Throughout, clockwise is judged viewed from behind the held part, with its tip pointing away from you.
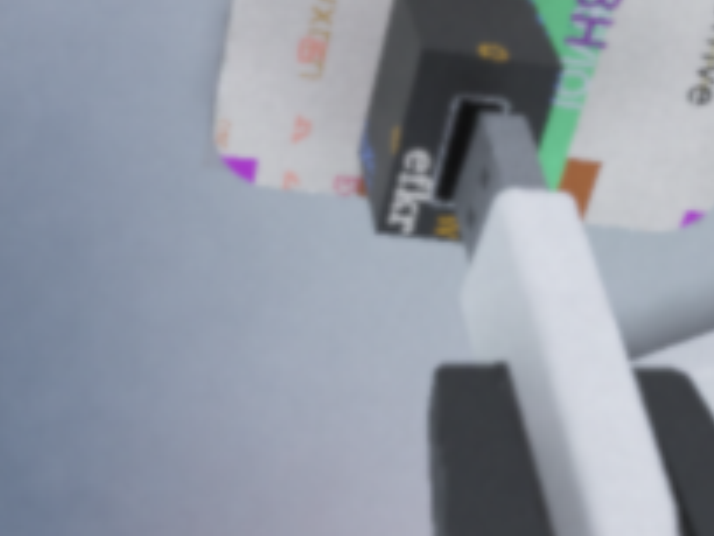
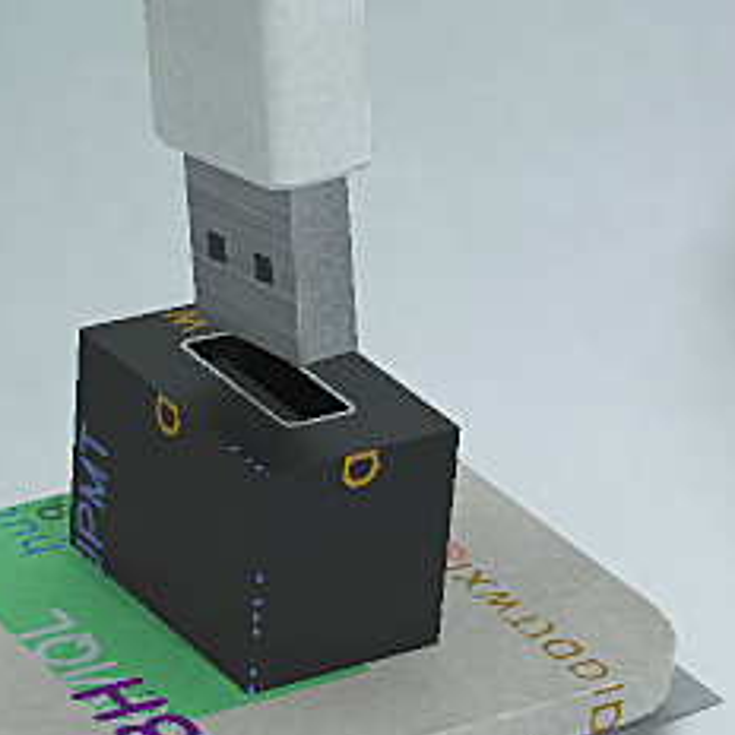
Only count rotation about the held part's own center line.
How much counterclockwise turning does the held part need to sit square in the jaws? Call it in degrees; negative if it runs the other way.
+6

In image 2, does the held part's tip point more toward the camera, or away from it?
Away

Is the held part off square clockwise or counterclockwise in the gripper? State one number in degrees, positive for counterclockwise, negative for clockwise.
-6
